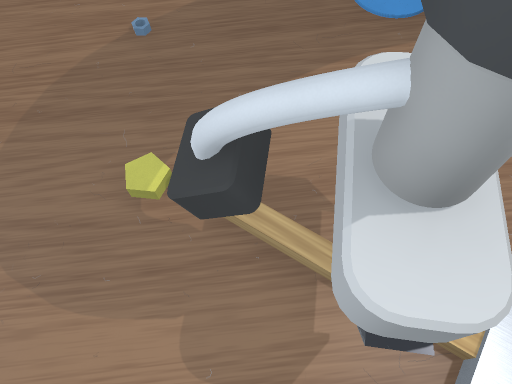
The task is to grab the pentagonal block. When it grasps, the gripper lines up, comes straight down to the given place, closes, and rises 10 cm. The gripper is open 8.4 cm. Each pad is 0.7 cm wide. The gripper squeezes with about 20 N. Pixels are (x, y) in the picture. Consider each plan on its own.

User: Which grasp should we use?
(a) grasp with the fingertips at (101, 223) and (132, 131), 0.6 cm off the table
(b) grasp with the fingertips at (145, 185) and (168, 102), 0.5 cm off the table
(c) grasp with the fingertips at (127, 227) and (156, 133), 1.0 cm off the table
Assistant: (c)

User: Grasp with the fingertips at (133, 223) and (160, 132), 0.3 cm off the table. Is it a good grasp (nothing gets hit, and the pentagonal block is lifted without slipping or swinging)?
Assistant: Yes

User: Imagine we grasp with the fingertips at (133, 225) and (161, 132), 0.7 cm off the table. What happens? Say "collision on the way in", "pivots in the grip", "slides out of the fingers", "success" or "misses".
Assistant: success

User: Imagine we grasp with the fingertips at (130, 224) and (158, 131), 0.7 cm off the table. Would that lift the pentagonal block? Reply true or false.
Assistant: true

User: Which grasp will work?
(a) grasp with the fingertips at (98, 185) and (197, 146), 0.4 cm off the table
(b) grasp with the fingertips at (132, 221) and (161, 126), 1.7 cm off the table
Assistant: (a)
